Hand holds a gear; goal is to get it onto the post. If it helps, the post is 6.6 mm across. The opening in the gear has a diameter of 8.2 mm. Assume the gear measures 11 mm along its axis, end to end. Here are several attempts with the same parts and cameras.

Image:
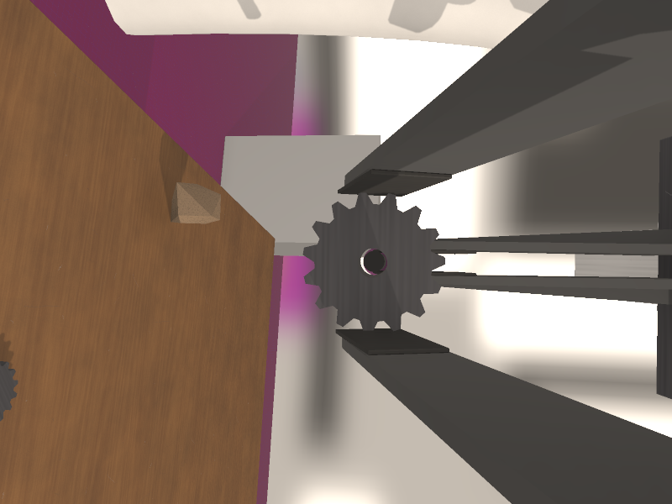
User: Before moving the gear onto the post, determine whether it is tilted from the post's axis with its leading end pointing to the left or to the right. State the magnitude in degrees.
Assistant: 0 deg
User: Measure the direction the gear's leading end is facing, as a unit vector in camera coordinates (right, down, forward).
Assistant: [0.12, -0.04, 0.99]

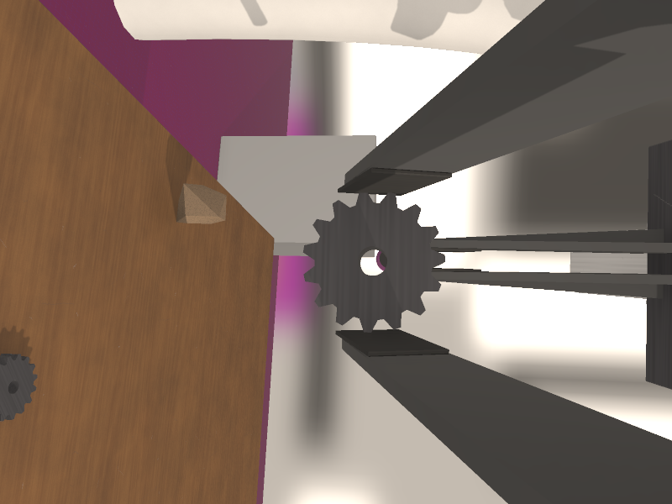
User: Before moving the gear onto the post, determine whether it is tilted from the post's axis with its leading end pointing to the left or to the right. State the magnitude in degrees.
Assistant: 0 deg
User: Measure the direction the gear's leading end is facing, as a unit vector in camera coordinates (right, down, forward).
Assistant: [0.11, 0.07, 0.99]

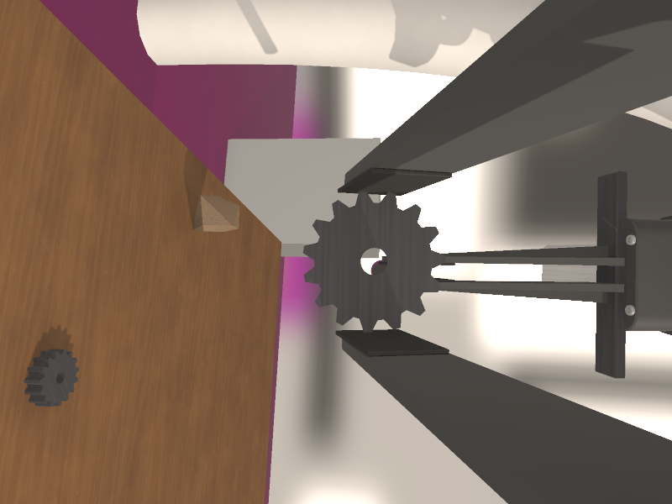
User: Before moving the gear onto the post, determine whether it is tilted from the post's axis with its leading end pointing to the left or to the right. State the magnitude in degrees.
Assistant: 0 deg
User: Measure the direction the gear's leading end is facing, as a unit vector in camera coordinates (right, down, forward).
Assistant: [0.12, 0.01, 0.99]

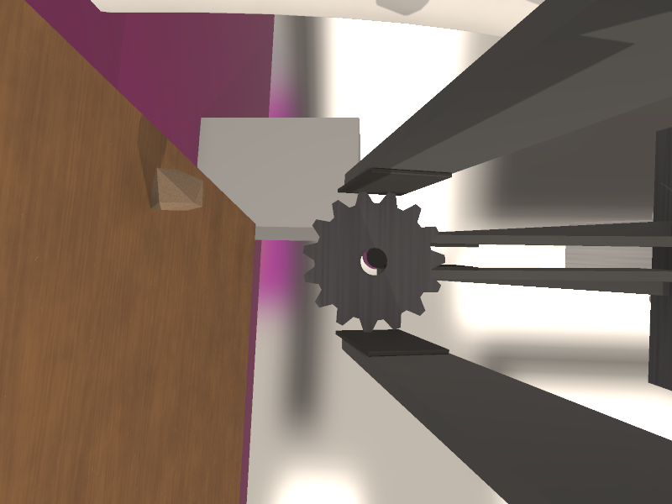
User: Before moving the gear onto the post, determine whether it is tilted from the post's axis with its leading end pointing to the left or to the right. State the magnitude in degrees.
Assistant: 3 deg right
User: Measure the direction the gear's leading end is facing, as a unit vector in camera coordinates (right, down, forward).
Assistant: [0.12, 0.01, 0.99]
